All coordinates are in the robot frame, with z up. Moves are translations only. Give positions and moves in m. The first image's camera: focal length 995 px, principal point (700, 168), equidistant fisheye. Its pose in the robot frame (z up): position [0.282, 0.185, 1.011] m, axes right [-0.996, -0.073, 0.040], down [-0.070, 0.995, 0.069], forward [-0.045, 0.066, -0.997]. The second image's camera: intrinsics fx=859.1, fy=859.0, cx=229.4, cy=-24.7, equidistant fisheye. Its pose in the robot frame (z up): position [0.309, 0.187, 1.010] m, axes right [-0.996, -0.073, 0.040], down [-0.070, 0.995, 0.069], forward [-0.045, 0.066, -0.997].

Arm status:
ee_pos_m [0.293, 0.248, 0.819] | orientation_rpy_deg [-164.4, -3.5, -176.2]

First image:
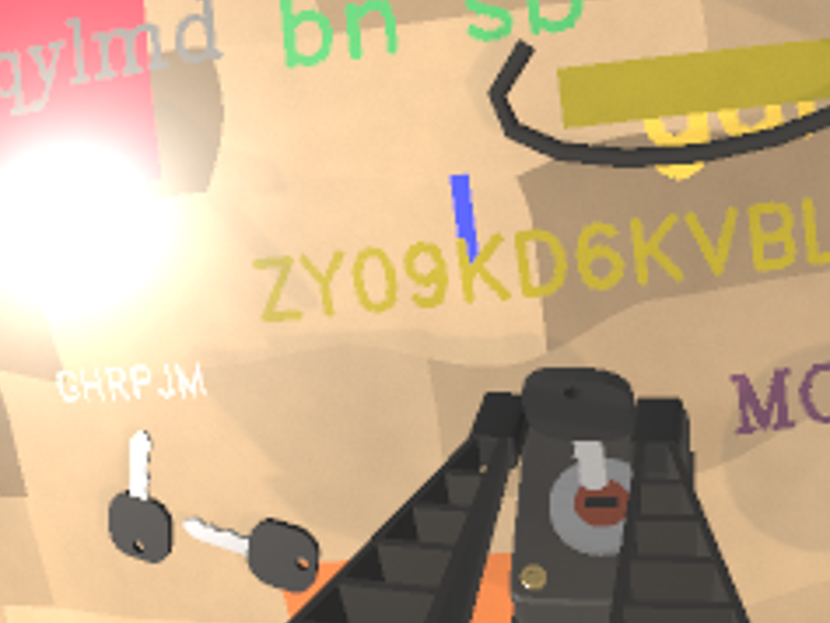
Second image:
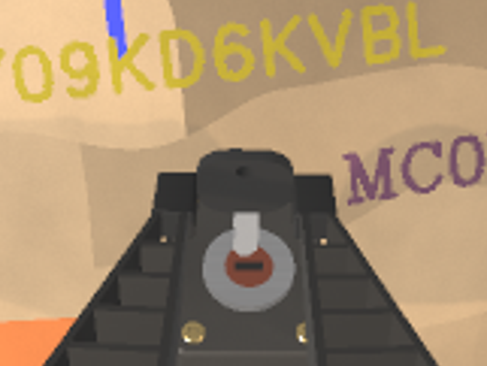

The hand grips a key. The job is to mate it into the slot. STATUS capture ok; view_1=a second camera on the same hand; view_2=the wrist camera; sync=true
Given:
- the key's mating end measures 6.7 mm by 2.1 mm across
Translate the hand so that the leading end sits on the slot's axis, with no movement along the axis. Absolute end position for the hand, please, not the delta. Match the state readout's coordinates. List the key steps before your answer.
Now at [0.293, 0.248, 0.819]
Move by [-0.002, 0.000, 0.001]
x: 0.293 - 0.002 = 0.291
y: 0.248 + 0.000 = 0.248
z: 0.819 + 0.001 = 0.820
Answer: [0.291, 0.248, 0.820]
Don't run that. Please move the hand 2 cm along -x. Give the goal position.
[0.273, 0.248, 0.819]
